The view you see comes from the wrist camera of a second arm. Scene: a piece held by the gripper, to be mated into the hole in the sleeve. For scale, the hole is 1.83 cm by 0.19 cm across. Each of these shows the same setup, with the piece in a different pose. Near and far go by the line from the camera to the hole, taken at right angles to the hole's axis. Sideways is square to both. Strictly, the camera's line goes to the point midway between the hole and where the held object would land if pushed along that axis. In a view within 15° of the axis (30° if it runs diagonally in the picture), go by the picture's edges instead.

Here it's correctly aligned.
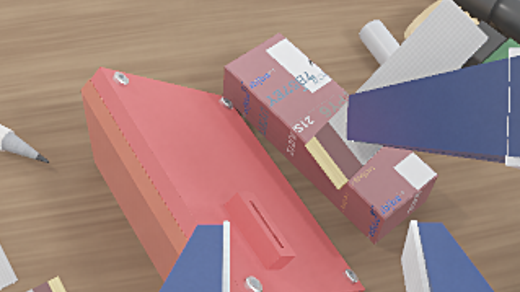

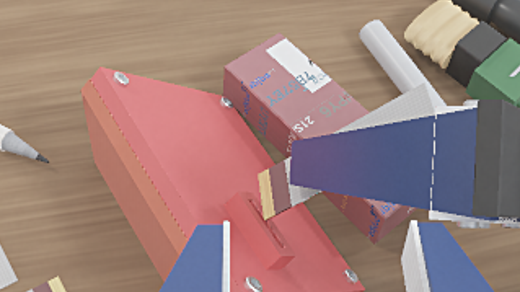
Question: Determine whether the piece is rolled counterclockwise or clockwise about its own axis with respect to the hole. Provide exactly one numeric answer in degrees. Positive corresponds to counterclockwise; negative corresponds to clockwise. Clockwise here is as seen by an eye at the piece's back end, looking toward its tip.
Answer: -22
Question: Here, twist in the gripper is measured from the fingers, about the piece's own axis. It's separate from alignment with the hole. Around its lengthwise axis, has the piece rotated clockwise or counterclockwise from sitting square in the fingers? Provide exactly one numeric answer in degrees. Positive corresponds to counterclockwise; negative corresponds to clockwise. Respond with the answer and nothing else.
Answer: -23
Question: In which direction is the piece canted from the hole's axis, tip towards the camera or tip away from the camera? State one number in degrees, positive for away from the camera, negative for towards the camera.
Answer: 3
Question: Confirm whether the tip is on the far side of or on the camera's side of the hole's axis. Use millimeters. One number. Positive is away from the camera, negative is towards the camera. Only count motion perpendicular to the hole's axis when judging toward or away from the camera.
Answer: 5.4

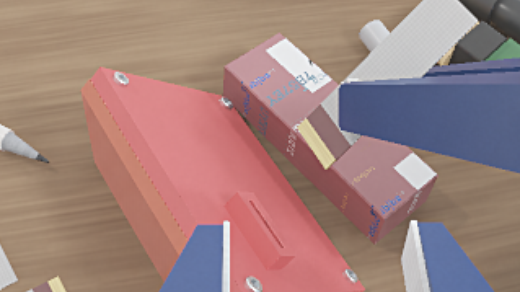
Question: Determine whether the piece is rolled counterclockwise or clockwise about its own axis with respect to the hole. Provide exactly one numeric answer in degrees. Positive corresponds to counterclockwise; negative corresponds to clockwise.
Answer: -7
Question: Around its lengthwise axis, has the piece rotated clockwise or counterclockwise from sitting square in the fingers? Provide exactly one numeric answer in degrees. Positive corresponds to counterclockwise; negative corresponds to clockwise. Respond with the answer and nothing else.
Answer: -31
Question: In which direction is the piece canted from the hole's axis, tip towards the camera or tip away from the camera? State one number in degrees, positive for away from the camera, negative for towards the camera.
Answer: -3
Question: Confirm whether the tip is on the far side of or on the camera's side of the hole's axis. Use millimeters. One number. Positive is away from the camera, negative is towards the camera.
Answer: 2.7

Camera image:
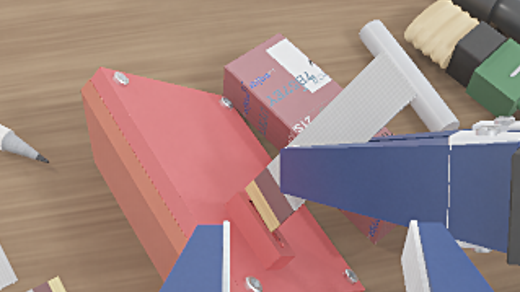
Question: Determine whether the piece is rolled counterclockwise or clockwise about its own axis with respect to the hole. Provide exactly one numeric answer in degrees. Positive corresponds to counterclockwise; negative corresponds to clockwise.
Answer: -5
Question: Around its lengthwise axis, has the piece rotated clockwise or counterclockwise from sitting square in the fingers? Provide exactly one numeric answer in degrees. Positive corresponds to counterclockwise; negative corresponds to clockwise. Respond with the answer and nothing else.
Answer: -20
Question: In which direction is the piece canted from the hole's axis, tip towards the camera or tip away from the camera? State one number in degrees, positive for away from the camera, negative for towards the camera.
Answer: 0
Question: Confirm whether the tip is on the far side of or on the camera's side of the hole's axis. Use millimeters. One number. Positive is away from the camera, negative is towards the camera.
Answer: 0.8

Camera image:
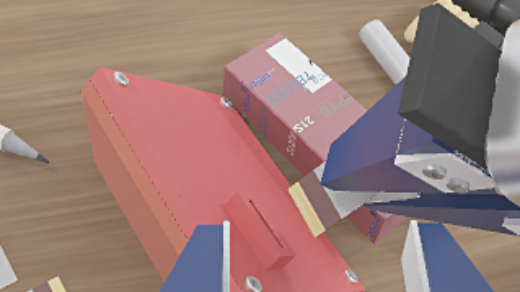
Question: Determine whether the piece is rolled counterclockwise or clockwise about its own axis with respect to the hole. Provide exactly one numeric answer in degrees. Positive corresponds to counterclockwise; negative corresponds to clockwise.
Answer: 1
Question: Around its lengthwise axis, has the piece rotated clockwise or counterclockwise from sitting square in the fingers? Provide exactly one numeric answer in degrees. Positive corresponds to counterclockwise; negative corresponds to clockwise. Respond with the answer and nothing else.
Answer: 29
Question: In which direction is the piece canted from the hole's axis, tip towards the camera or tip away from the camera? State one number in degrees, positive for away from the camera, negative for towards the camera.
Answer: -2
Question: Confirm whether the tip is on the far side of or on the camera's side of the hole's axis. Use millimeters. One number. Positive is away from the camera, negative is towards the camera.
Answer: 2.3

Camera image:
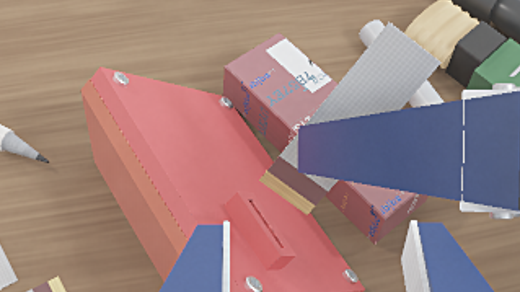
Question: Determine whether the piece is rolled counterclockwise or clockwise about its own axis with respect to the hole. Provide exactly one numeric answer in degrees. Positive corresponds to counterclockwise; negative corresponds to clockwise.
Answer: 36
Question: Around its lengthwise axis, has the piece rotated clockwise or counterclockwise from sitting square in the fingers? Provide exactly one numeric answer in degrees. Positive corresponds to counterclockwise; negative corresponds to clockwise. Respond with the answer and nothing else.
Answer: 31
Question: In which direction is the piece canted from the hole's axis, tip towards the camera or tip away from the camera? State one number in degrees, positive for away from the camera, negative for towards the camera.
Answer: 6
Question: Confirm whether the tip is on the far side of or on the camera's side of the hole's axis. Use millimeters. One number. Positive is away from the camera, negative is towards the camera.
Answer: -4.2

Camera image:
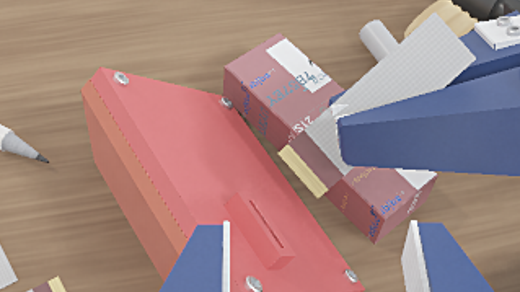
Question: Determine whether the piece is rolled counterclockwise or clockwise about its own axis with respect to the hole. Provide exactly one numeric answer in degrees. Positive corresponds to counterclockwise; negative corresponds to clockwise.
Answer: 25
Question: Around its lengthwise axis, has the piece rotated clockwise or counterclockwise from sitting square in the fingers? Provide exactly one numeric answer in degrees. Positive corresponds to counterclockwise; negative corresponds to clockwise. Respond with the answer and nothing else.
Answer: -27
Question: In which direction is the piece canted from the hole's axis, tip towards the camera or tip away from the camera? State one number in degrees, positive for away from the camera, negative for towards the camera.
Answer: -9
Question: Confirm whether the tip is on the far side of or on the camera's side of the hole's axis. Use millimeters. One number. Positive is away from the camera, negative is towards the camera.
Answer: -3.6

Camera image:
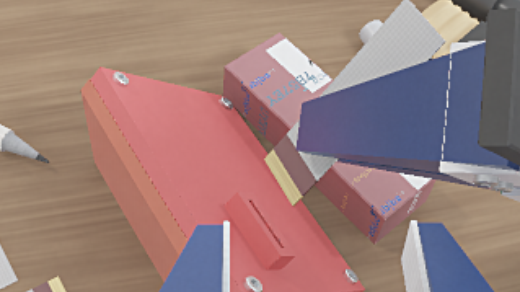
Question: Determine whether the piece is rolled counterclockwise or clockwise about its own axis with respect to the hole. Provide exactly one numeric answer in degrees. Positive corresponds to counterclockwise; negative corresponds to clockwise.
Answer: -8
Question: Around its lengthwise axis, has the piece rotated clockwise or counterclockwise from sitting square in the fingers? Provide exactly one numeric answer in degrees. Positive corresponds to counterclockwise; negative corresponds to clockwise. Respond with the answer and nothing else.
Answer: 0
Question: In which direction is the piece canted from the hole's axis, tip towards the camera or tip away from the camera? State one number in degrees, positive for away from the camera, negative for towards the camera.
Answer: 4
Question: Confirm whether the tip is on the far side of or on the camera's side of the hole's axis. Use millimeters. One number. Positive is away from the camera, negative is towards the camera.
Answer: -15.3
